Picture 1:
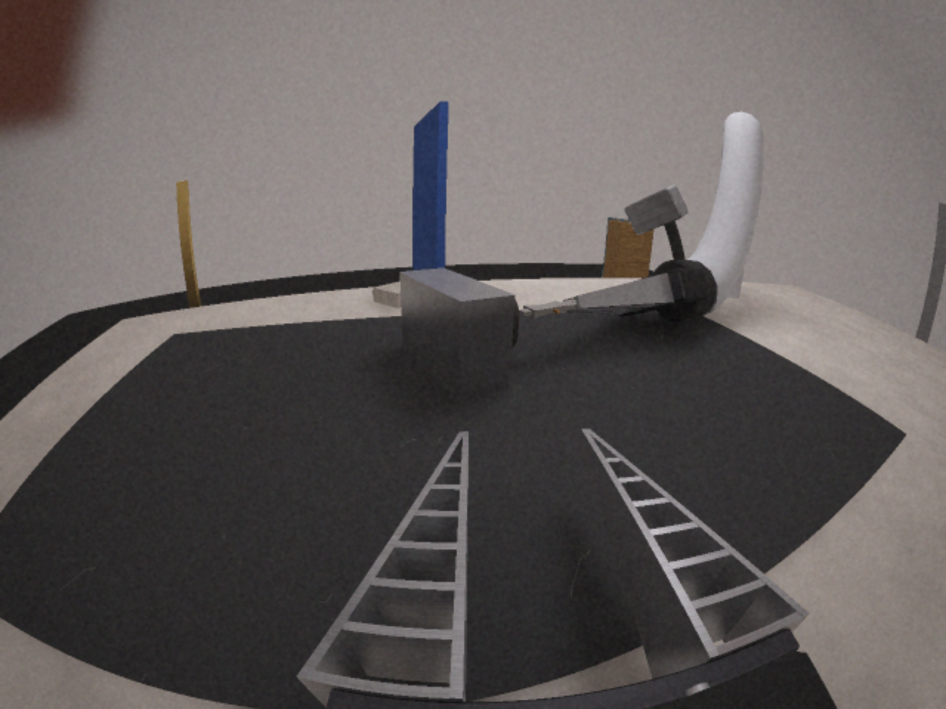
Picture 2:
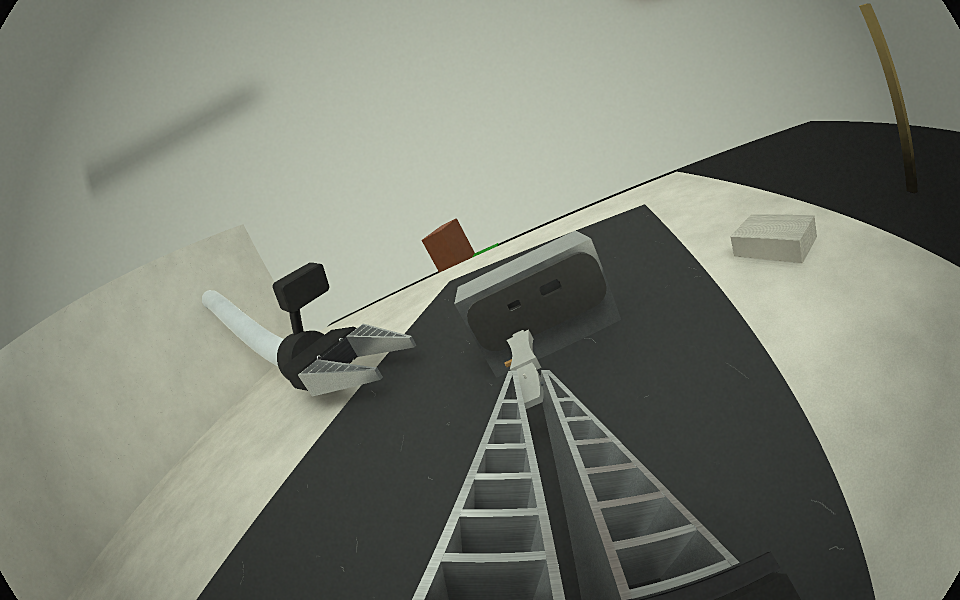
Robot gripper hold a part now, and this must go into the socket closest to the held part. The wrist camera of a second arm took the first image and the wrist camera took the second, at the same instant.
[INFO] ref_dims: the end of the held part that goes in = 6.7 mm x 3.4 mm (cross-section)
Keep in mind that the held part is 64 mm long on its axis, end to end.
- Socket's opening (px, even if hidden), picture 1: (491, 304)
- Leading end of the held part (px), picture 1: (521, 313)
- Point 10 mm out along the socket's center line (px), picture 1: (504, 303)
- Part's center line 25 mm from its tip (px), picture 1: (549, 308)
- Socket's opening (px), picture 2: (514, 305)
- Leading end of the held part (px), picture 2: (519, 334)
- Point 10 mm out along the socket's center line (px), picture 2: (515, 311)
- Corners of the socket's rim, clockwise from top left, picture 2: (506, 305), (518, 299), (521, 305), (510, 311)
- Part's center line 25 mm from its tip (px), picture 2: (523, 355)
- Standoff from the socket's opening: 23.2 mm
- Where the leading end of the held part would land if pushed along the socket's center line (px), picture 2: (515, 318)
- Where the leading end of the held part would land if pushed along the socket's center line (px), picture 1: (493, 317)
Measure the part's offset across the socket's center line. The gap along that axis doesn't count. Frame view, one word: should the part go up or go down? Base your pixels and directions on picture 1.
up
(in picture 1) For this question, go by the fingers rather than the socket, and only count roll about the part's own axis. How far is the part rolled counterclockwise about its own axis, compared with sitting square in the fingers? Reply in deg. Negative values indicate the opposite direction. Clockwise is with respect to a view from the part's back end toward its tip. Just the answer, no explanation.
+28
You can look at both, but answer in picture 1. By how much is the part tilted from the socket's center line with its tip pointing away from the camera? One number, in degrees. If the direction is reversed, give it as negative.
+1
